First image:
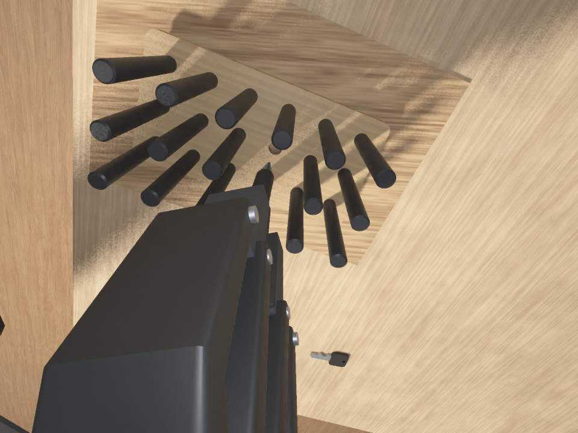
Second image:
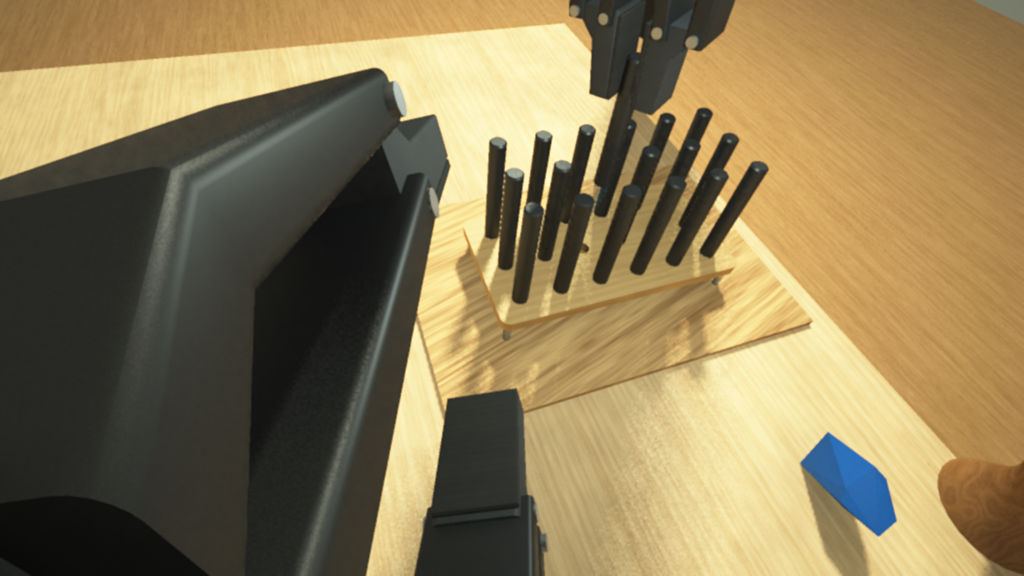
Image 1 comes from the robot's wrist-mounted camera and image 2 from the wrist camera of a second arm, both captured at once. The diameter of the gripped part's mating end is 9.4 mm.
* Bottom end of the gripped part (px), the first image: x=268, y=163
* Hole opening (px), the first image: x=275, y=148
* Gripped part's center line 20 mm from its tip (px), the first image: x=265, y=174
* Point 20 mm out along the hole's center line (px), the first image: x=272, y=156
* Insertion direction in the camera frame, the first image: [0.04, -0.49, 0.87]
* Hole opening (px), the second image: x=582, y=248
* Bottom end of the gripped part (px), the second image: x=593, y=212
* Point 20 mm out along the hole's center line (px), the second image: x=588, y=227
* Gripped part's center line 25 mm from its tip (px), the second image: x=602, y=181
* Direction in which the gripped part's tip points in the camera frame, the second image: [-0.08, 0.60, 0.80]
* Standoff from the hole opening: 32 mm
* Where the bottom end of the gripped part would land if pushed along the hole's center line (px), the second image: x=583, y=246
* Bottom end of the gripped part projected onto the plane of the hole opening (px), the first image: x=273, y=148

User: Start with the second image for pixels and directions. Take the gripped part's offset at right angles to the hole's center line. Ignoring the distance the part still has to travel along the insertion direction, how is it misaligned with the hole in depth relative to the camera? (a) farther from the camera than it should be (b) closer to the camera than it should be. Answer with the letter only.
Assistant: a

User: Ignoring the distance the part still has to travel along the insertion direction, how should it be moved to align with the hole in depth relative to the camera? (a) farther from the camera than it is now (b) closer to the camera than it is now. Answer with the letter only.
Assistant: b

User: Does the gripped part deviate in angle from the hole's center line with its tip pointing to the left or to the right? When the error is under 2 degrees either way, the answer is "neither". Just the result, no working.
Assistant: neither

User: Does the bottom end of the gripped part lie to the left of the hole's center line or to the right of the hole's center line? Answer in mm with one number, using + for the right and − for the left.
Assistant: 0

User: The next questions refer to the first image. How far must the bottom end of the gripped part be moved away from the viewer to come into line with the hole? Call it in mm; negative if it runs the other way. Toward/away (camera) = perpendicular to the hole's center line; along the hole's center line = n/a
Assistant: -1
